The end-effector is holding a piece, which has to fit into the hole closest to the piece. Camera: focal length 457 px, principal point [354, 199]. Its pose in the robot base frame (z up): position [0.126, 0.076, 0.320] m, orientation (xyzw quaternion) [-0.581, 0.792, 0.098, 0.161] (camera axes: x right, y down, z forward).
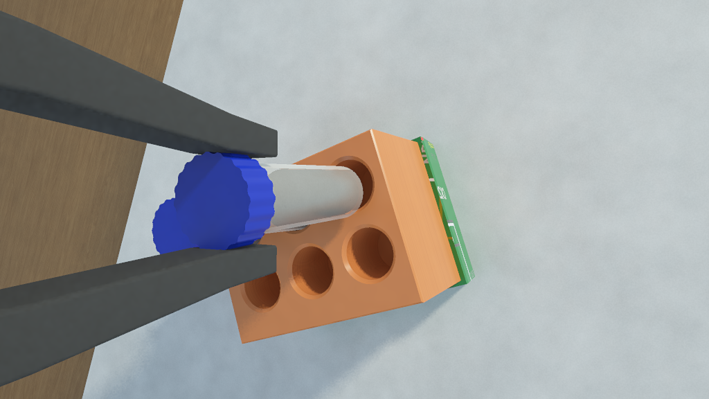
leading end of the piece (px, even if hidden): [340, 192]
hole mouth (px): [348, 185]
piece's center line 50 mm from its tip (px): [283, 196]
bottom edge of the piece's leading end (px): [340, 215]
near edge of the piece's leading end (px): [361, 193]
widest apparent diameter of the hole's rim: 52 px
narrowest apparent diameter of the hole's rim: 45 px
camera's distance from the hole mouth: 23.9 cm
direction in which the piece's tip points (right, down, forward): [0.44, -0.05, 0.90]
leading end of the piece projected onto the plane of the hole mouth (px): [347, 192]

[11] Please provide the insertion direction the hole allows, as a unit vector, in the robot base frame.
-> [0.00, -0.12, -0.99]

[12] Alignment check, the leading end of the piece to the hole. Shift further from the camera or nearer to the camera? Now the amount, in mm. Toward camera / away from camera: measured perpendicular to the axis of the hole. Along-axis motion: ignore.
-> nearer, 0.4 mm

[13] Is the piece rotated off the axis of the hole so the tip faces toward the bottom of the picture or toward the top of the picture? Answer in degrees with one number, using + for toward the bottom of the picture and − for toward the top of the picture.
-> -2

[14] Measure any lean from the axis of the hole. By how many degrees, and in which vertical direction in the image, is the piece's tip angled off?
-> 2° up

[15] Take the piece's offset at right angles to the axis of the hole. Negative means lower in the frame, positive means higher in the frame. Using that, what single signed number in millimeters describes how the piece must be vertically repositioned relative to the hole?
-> +3.8 mm

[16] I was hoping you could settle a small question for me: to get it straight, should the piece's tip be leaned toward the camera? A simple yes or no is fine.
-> Yes

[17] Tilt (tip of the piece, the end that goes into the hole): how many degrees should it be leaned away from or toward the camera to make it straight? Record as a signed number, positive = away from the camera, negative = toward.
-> -2°

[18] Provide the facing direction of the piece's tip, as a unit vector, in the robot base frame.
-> [0.05, -0.10, -0.99]
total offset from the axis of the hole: 3.8 mm
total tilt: 3°
